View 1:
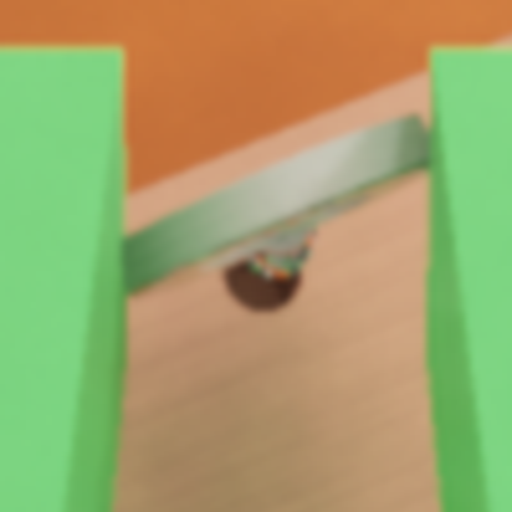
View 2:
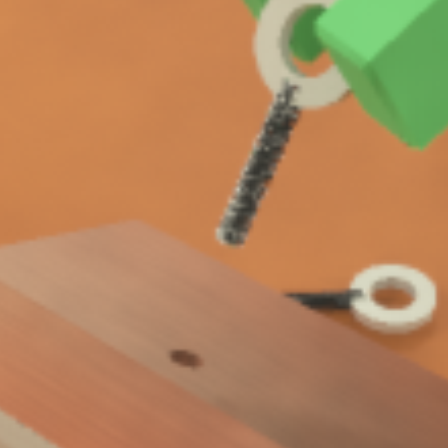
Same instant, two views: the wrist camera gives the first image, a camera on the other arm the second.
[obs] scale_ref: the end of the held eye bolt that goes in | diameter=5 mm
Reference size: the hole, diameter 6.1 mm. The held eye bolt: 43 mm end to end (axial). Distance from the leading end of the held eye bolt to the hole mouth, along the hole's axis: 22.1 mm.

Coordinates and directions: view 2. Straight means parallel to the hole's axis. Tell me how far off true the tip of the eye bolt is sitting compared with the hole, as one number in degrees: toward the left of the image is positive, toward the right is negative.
7°
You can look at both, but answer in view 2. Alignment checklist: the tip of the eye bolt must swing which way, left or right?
right
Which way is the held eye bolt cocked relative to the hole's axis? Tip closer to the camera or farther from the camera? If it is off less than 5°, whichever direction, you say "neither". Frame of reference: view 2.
neither
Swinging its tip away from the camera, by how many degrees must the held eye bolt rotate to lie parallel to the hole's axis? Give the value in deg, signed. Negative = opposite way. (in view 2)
-1
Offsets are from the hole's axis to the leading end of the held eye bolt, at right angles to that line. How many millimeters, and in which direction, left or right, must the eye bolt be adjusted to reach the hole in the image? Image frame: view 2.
1.3 mm, left
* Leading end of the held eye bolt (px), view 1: (277, 241)
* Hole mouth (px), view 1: (263, 272)
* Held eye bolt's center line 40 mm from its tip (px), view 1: (277, 198)
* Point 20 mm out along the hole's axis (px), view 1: (286, 230)
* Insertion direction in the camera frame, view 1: [-0.09, 0.29, 0.95]
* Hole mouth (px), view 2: (186, 358)
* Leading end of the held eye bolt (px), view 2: (228, 241)
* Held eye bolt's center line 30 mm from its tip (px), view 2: (305, 63)
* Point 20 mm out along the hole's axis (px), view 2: (217, 250)
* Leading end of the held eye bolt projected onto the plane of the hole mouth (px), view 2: (194, 361)
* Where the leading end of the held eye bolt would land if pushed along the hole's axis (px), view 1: (251, 286)
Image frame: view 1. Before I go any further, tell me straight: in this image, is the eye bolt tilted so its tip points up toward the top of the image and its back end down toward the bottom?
Yes
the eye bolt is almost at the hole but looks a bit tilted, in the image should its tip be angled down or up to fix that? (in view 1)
its tip should be angled down.
